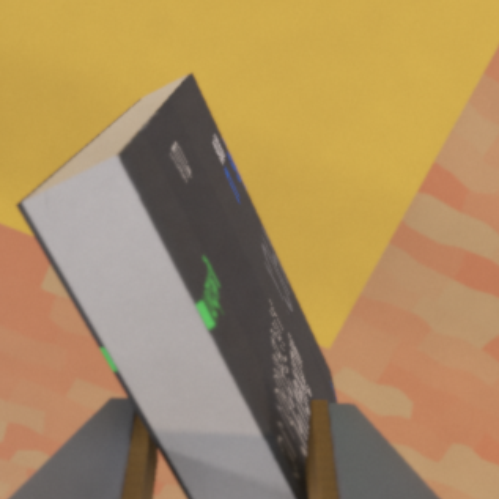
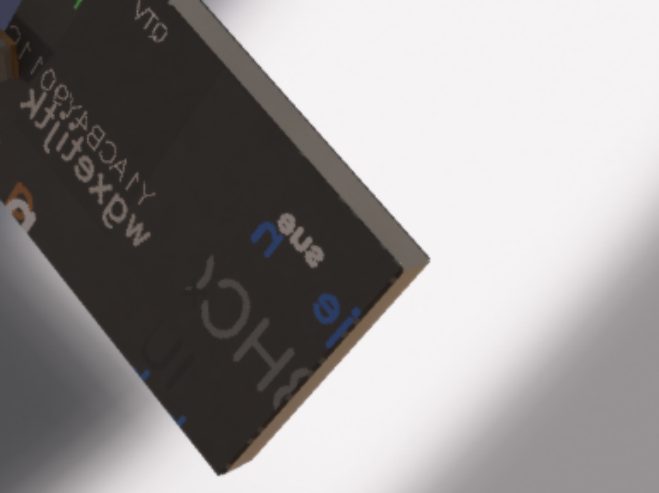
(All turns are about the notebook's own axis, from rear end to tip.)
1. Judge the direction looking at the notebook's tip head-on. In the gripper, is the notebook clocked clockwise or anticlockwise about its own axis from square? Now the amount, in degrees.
27.1° clockwise
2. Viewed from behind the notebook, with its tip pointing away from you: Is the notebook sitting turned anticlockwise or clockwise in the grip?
anticlockwise
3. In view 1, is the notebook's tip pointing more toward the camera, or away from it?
away
